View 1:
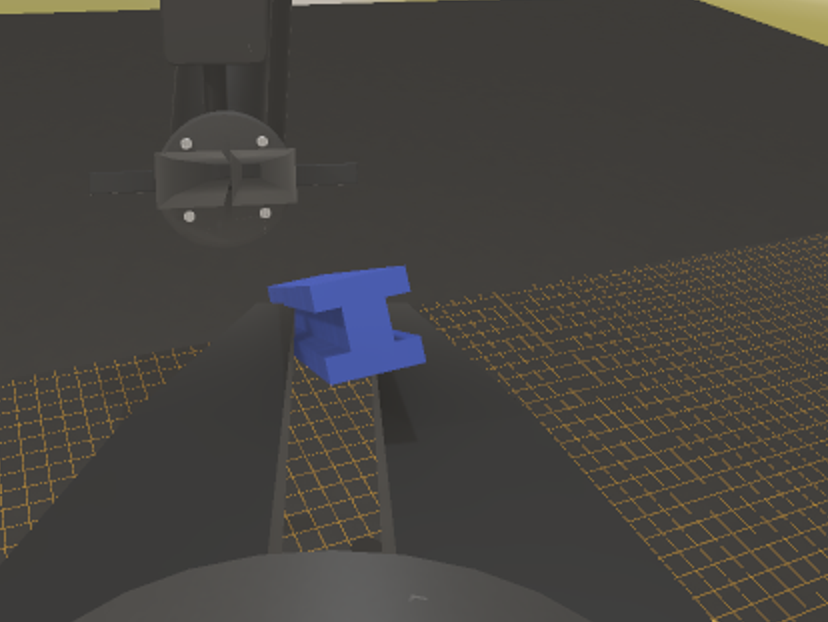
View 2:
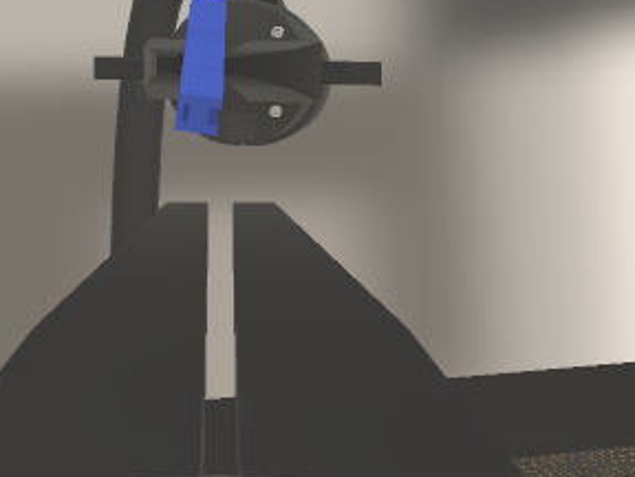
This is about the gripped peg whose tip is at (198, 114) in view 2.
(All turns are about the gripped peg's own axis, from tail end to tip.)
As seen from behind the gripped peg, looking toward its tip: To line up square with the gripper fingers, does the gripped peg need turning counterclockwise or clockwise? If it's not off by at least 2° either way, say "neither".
clockwise
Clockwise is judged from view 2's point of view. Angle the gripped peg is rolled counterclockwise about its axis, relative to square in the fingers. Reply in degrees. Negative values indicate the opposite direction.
-12
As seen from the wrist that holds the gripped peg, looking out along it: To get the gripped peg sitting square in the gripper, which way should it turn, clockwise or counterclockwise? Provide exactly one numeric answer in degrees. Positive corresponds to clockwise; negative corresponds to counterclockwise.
+12
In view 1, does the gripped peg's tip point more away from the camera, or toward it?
away
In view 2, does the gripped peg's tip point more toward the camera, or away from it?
toward
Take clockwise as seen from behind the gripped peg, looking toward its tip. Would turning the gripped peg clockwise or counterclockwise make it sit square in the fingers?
clockwise
